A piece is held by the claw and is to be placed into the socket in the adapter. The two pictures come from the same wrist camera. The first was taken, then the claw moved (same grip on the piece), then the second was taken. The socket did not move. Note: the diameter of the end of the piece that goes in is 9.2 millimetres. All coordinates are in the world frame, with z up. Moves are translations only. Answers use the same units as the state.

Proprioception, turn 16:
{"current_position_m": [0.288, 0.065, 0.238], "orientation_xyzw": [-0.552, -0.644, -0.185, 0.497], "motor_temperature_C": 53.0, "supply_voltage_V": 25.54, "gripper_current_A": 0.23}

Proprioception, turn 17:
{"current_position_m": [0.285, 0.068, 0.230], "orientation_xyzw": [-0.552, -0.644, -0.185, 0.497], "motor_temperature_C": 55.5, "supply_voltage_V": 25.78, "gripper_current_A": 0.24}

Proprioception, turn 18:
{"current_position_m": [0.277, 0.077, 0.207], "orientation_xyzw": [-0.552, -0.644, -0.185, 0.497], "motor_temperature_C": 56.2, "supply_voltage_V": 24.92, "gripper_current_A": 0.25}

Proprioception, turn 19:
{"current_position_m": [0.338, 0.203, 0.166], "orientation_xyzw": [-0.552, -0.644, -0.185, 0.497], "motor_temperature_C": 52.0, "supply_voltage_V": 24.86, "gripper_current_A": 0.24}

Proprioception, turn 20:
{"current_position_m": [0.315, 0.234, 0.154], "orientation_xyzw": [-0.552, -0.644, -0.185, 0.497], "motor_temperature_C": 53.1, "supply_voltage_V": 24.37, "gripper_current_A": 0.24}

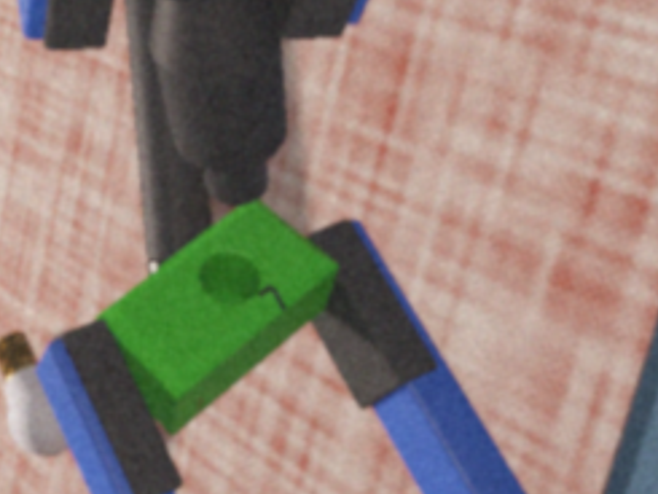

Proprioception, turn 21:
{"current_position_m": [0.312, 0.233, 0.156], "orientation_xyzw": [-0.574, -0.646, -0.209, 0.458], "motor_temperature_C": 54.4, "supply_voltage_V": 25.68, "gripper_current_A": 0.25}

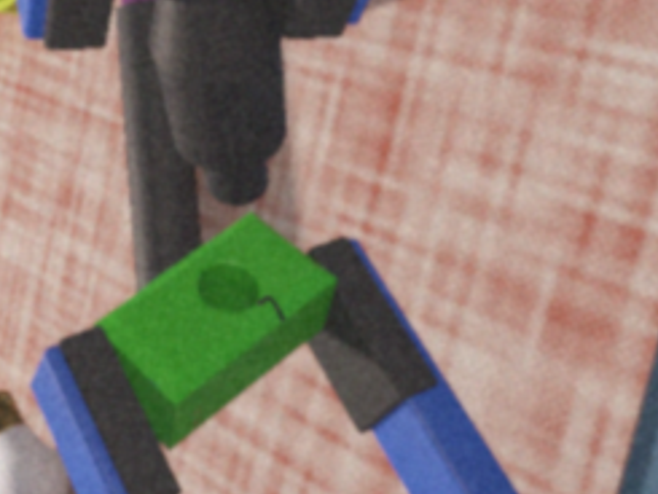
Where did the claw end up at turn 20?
[0.315, 0.234, 0.154]
